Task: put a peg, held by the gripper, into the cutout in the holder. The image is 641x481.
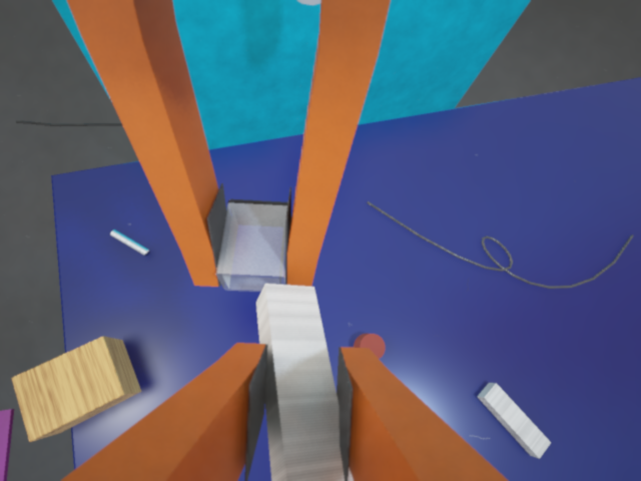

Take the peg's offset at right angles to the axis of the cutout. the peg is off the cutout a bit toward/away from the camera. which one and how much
toward, 6.5 mm
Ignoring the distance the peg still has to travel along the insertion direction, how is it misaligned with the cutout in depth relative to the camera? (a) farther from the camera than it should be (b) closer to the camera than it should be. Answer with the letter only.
b
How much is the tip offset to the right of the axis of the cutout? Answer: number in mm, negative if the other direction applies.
12.0
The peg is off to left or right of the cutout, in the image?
Right
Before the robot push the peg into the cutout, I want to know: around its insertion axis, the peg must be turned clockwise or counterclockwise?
Counterclockwise
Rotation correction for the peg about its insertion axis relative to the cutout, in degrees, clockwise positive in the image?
-20.5
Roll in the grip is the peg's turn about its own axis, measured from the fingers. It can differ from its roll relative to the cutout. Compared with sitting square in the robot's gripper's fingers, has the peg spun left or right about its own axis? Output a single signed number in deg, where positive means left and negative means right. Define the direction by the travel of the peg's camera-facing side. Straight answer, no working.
-19.1
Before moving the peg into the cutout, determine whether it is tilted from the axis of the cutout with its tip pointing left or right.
left
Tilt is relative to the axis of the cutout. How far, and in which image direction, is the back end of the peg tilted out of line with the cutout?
10.1° to the right
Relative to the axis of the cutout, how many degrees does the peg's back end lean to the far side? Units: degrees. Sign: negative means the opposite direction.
-15.1
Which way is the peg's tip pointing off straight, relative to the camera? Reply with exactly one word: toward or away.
away
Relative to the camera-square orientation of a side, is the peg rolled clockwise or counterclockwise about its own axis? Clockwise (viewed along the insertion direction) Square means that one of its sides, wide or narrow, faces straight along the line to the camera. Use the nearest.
clockwise
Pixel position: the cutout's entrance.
(252, 283)
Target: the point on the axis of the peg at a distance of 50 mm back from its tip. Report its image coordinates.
(308, 450)
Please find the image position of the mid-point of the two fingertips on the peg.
(301, 380)
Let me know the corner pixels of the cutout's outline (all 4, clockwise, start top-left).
(222, 275), (278, 278), (280, 291), (229, 288)
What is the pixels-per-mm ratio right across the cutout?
2.7
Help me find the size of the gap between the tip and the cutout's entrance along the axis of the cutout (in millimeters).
5.5 mm
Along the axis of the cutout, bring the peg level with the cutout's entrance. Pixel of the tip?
(286, 280)
